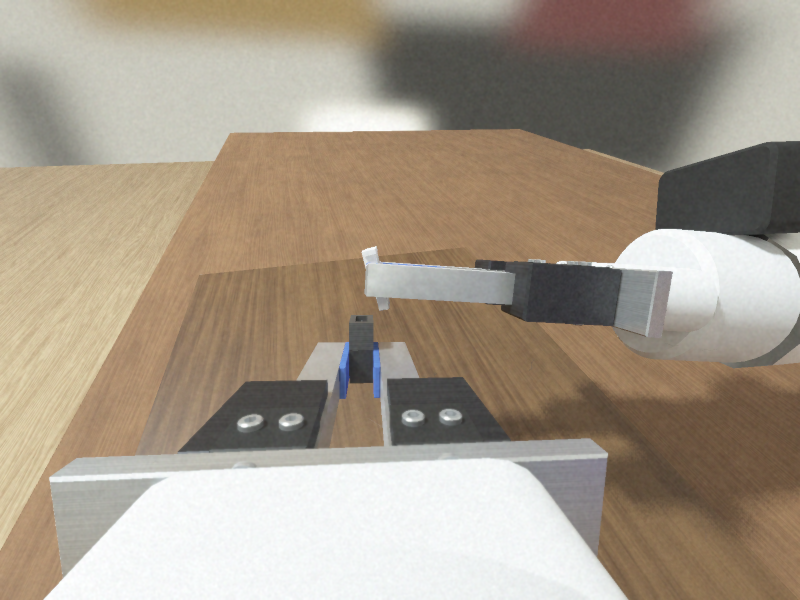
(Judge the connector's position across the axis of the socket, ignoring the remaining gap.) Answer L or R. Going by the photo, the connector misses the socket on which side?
R
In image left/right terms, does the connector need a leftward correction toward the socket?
Yes
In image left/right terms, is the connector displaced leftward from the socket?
No
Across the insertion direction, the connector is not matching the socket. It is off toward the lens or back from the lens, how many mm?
Back from the lens, 4 mm.
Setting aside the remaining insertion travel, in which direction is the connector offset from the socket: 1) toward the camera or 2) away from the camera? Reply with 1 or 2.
2
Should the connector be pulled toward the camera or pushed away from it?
pulled
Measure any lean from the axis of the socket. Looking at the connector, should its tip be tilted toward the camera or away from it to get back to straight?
toward
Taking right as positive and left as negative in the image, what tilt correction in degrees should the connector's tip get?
-15°
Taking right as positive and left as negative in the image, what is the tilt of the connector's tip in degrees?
15°
